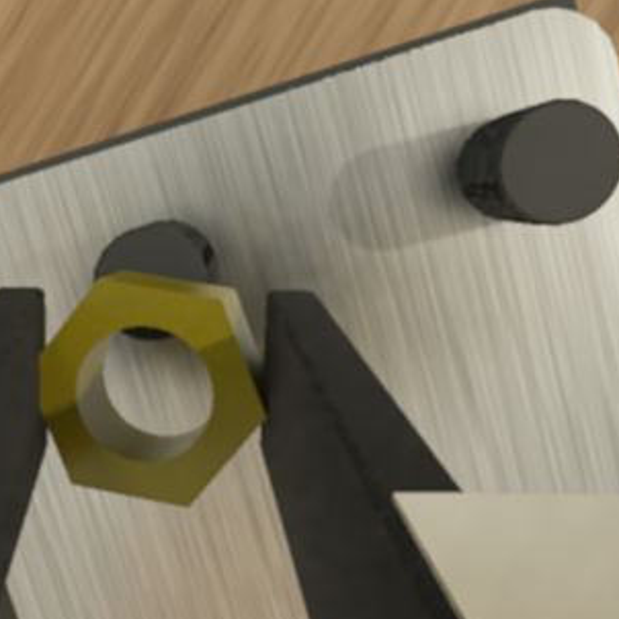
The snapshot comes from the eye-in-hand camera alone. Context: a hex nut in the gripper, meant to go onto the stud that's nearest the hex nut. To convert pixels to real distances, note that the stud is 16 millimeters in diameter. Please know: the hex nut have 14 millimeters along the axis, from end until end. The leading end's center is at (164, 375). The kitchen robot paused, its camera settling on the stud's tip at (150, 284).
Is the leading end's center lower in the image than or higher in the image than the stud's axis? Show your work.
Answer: Leading end at (164, 375), stud at (150, 284)
Gap along the axis ≈ 2.8 mm
Pushed straight on, it lands at (166, 371)
Its miss has a component of 86.0 px toward the bottom of the picture
Scale that way ≈ 7.38 px/mm
Offset = 86.0 / 7.38 = 11.7 mm
Answer: lower
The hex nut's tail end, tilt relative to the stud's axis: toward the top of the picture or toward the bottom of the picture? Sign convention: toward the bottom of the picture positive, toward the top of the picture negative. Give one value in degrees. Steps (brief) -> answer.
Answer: Leading end at (164, 375)
10 mm back along its center line: (149, 389)
If it were straight, that would be at (156, 389)
The difference has a component of 0.4 px toward the top of the picture
At about 7.98 px/mm, that's 0.4 / 7.98 = 0.1 mm
Its tail end leans asin(0.1 / 10) = 1° that way, so its leading end points toward the bottom of the picture
Answer: -1
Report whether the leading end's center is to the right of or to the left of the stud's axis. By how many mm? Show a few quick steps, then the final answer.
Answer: Leading end at (164, 375), stud at (150, 284)
Gap along the axis ≈ 2.8 mm
Pushed straight on, it lands at (166, 371)
Its miss has a component of 16.2 px to the right
Scale that way ≈ 7.4 px/mm
Offset = 16.2 / 7.4 = 2.2 mm
Answer: right, 2.2 mm
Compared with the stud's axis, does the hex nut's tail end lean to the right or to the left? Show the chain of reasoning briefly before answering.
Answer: Leading end at (164, 375)
10 mm back along its center line: (149, 389)
If it were straight, that would be at (156, 389)
The difference has a component of 6.6 px to the left
At about 8.1 px/mm, that's 6.6 / 8.1 = 0.8 mm
Its tail end leans asin(0.8 / 10) = 5° that way, so its leading end points to the right
Answer: left
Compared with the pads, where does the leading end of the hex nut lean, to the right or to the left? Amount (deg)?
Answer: right, 11°
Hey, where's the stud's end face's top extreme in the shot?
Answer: (150, 230)
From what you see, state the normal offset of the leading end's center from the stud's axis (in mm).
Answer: 11.9 mm
